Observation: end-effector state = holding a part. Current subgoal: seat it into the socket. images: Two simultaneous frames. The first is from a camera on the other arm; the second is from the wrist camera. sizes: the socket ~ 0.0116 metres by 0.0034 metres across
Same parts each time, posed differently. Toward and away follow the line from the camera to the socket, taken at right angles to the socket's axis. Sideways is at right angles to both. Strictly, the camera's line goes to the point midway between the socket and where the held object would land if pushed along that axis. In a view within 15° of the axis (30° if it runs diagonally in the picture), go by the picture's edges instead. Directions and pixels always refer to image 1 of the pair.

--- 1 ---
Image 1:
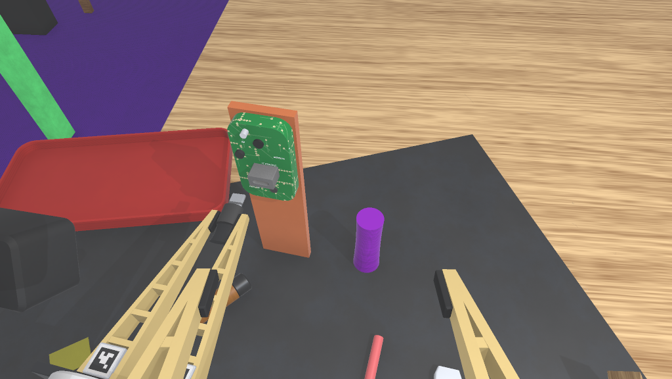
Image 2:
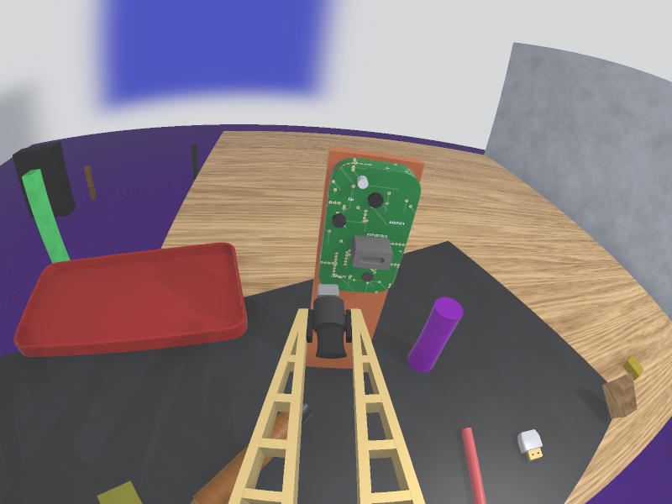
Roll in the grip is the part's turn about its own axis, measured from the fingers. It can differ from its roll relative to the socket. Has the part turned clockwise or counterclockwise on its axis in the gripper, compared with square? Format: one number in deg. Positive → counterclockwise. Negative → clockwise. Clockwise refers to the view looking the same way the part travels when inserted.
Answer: -4.0

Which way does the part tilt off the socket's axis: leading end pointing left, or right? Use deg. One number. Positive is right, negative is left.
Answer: -2.1

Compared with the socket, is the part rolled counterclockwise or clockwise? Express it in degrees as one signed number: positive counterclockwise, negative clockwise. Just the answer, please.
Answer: 2.9
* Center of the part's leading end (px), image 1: (239, 194)

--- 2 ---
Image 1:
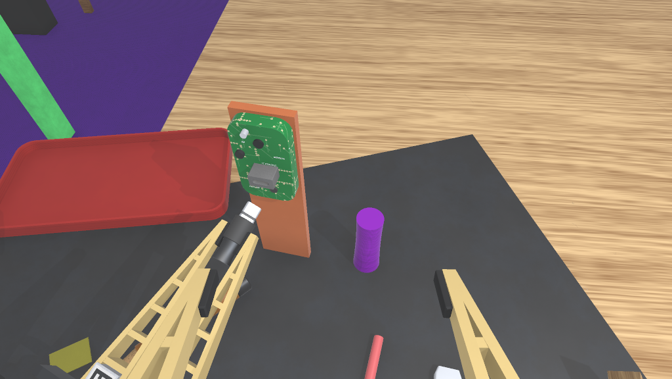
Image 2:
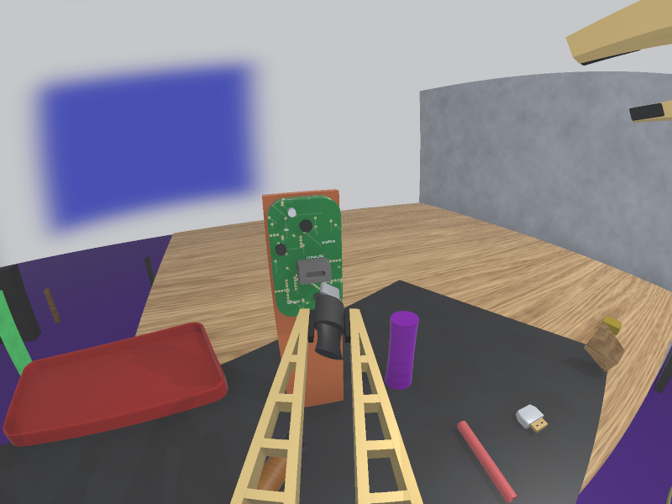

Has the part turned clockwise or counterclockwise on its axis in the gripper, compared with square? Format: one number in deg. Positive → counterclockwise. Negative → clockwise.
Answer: -30.9

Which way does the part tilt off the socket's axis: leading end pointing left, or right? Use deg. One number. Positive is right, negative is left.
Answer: 6.4

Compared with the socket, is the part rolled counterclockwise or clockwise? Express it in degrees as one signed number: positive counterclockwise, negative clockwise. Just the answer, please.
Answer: -30.9
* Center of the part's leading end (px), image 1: (254, 205)
